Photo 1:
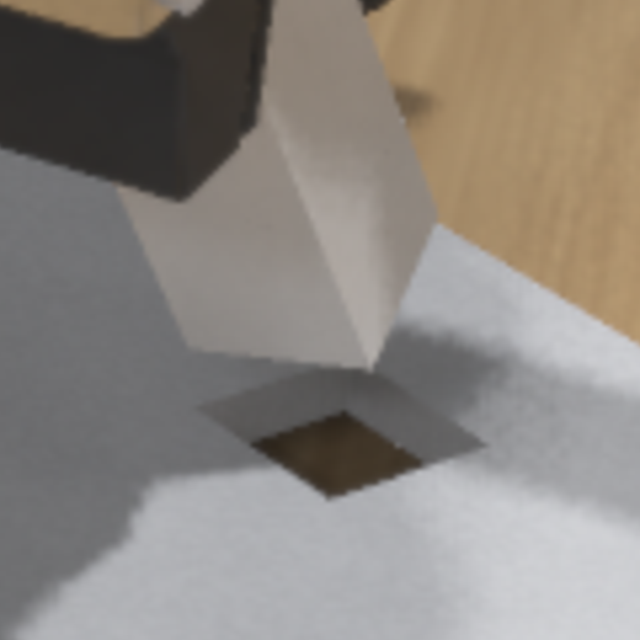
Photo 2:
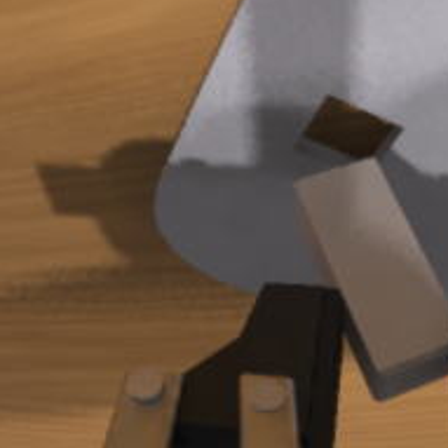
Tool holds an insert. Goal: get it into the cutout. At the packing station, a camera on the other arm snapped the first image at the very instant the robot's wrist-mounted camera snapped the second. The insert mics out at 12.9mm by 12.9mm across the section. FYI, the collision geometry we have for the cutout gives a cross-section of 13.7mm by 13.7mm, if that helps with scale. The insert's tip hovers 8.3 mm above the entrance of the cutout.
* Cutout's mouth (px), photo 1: (341, 426)
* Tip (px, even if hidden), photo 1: (317, 290)
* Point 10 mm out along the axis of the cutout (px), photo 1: (358, 290)
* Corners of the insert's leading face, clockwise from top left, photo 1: (269, 217), (426, 232), (367, 366), (209, 348)
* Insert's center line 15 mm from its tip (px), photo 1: (253, 136)
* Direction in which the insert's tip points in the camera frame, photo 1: [0.34, 0.61, 0.72]
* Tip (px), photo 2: (333, 189)
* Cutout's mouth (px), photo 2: (347, 139)
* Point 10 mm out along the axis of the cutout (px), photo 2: (341, 182)
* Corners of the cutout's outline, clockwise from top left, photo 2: (327, 93), (404, 128), (365, 180), (292, 149)
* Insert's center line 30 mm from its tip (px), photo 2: (411, 355)
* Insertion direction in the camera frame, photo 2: [0.06, -0.63, 0.77]
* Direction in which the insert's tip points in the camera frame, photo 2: [-0.39, -0.73, 0.56]
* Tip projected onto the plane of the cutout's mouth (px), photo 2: (338, 153)
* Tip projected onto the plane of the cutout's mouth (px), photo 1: (304, 402)
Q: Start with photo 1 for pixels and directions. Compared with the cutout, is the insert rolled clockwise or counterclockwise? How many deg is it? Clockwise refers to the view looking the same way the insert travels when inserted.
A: Counterclockwise, 27.3°
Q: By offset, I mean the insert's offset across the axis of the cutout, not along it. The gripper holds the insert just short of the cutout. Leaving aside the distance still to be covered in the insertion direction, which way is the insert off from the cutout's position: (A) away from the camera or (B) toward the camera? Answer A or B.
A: A
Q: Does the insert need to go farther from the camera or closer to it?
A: Closer to the camera, by 3 mm.
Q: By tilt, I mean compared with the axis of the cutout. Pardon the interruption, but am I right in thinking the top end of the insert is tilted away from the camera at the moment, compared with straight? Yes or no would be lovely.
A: No
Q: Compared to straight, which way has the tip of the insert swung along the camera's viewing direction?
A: Away from the camera
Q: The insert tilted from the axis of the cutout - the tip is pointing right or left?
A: Right
